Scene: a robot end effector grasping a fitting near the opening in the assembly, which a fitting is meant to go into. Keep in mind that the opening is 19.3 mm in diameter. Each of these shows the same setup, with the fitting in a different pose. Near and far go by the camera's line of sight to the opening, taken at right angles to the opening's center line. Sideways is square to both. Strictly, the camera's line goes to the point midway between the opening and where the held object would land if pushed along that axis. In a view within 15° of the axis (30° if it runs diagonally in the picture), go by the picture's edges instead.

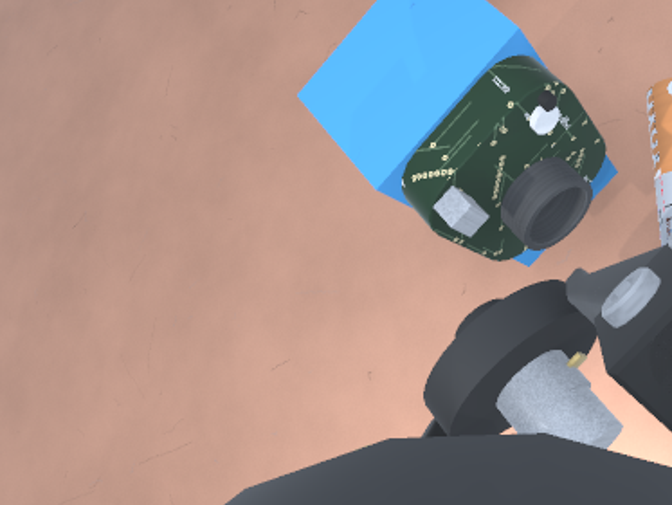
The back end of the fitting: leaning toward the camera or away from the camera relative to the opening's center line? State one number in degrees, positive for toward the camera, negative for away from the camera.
2
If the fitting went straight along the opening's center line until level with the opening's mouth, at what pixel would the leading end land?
(461, 297)

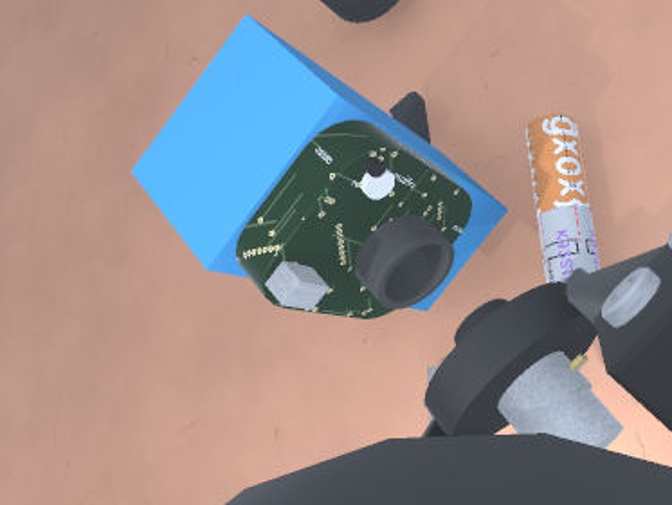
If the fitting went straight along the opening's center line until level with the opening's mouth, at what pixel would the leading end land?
(425, 266)

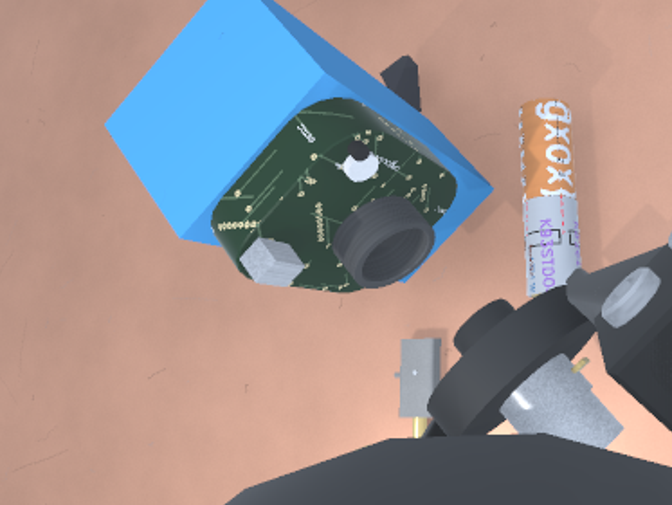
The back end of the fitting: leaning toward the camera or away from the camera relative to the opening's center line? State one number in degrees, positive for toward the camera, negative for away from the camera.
-2
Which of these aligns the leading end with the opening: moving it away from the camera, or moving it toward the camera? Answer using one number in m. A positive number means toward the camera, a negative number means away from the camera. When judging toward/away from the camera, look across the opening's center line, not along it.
-0.002
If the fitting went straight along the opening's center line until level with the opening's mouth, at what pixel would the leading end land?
(411, 240)

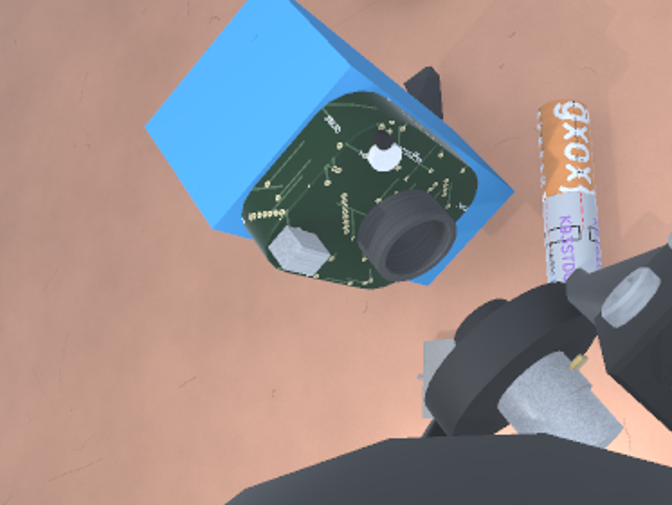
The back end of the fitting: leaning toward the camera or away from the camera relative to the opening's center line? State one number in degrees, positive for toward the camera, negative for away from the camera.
0
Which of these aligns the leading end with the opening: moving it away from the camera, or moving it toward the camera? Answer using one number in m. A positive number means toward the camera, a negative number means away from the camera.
0.000
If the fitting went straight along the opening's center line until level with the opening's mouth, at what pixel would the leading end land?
(419, 249)

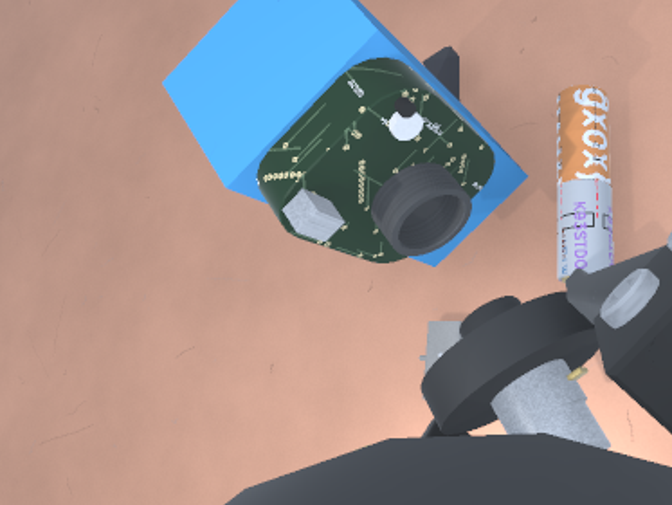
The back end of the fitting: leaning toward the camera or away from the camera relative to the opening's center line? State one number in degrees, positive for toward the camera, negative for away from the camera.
-1
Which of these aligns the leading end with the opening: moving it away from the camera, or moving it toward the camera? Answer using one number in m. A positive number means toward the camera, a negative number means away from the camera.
0.003
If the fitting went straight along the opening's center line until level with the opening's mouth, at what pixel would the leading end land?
(428, 235)

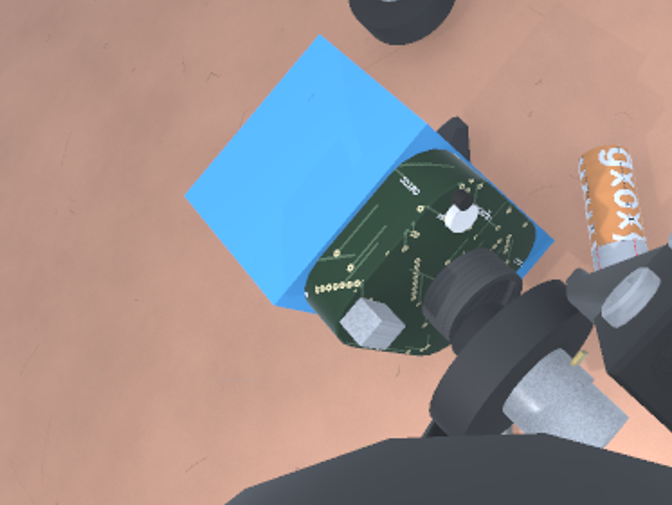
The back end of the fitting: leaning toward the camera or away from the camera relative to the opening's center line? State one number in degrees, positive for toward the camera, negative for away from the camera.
-4
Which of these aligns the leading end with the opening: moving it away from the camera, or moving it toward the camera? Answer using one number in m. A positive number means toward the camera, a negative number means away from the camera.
0.000
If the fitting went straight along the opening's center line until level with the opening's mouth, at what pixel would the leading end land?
(474, 323)

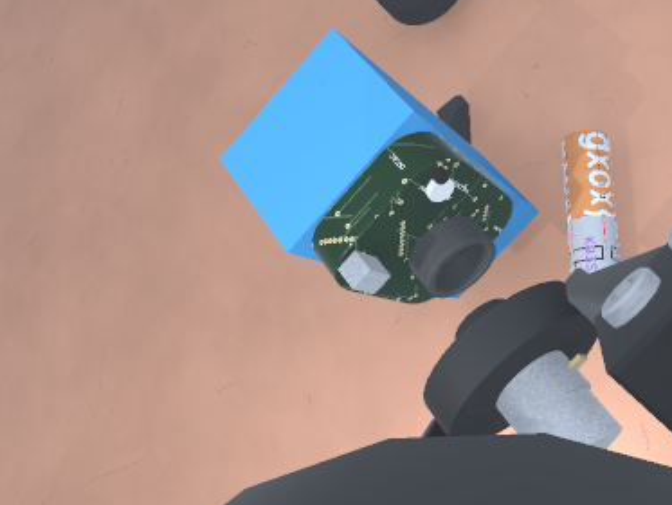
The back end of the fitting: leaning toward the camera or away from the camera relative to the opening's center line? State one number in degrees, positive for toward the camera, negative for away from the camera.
3
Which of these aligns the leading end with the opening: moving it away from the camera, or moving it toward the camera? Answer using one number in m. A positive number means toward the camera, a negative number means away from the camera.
-0.017
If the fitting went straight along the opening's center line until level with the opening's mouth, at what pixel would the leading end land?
(428, 258)

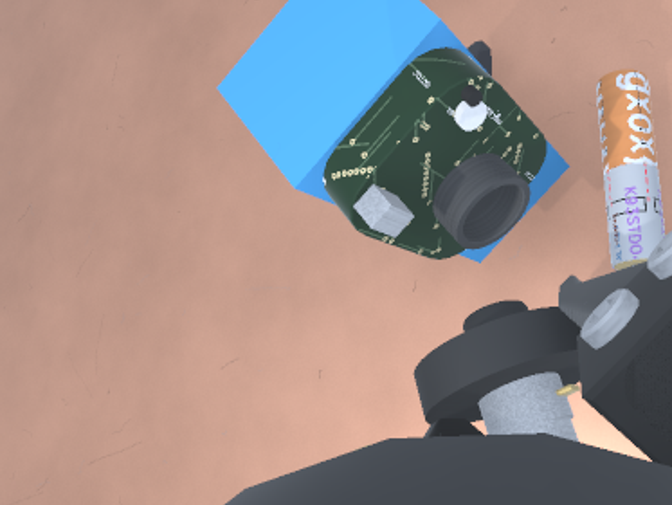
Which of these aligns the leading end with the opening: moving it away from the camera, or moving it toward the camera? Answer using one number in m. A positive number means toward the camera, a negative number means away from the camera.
0.003
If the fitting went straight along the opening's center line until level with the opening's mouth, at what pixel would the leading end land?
(449, 263)
